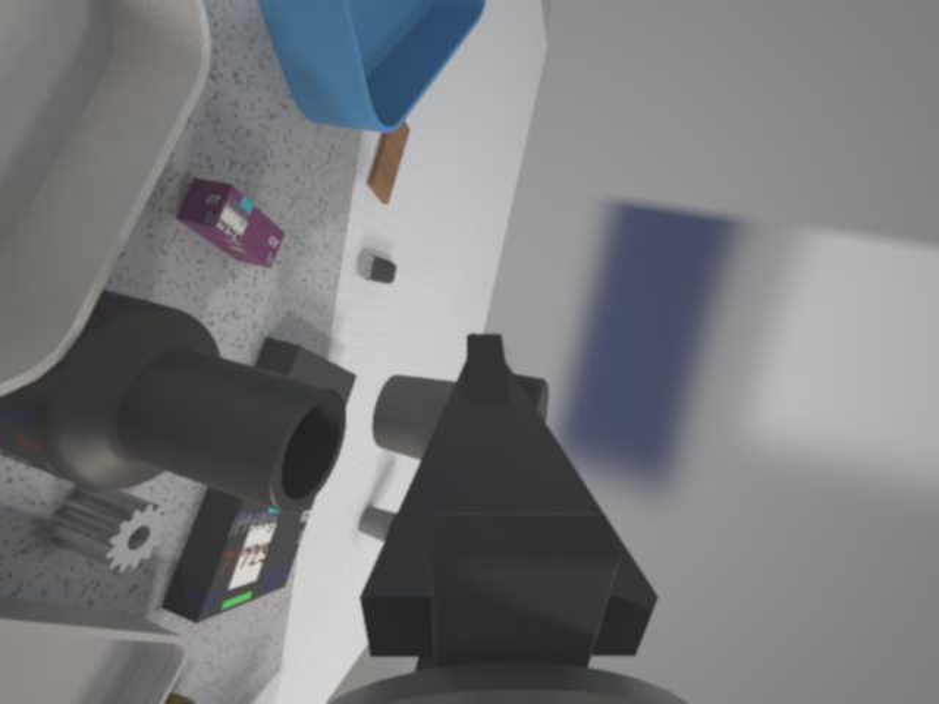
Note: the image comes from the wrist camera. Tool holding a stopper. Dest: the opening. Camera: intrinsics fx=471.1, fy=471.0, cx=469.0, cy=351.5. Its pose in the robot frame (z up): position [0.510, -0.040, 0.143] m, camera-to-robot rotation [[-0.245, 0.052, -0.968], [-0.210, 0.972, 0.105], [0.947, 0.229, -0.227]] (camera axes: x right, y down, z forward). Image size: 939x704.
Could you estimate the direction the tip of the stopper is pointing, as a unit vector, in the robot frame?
[-0.04, 0.07, -1.00]

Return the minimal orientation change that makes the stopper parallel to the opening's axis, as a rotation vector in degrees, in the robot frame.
[-4, -2, 0]

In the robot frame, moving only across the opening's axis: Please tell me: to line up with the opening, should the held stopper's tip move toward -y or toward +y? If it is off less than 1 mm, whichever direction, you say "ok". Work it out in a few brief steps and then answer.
Move toward the bottom of the picture ≈ 15.6 mm, along [0.33, 0.94, 0.00]
Move further from the camera ≈ -19.8 mm, along [-0.94, 0.33, 0.00]
y: 15.6 × 0.94 + -19.8 × 0.33 = 8.1 mm
Answer: +y

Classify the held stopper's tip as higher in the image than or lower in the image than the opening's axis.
Higher

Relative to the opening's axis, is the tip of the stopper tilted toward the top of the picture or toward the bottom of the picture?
Down

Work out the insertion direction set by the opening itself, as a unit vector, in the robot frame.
[0.00, 0.00, -1.00]

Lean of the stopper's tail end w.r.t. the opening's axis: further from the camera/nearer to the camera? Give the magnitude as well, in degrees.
4° nearer

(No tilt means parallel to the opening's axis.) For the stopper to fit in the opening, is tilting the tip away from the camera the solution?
No

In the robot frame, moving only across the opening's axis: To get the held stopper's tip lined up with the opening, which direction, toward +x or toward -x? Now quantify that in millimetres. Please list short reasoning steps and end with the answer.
Move toward the bottom of the picture ≈ 15.6 mm, along [0.33, 0.94, 0.00]
Move further from the camera ≈ -19.8 mm, along [-0.94, 0.33, 0.00]
x: 15.6 × 0.33 + -19.8 × -0.94 = 23.8 mm
Answer: 23.8 mm +x

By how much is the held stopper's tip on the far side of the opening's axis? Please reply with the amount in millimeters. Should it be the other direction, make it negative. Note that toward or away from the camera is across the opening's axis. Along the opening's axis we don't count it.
19.8

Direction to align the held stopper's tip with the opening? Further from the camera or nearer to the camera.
Nearer

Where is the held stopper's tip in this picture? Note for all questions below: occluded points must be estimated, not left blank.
(390, 410)

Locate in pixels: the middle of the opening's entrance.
(313, 449)

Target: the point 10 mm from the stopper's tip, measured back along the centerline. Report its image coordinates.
(421, 417)

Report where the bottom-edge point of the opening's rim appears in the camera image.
(295, 499)

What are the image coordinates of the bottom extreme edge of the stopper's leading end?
(380, 447)

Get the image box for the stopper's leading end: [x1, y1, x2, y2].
[372, 374, 406, 448]

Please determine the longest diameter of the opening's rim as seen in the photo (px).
104

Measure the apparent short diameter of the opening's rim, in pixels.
47

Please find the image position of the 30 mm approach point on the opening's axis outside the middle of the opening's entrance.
(424, 484)

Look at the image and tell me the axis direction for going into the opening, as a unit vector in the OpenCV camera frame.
[-0.95, -0.23, 0.23]

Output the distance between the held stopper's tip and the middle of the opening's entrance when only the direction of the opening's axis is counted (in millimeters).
8.8

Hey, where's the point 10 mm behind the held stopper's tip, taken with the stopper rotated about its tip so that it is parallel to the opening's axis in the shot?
(422, 419)

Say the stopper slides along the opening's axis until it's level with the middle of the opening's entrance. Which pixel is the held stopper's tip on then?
(363, 403)
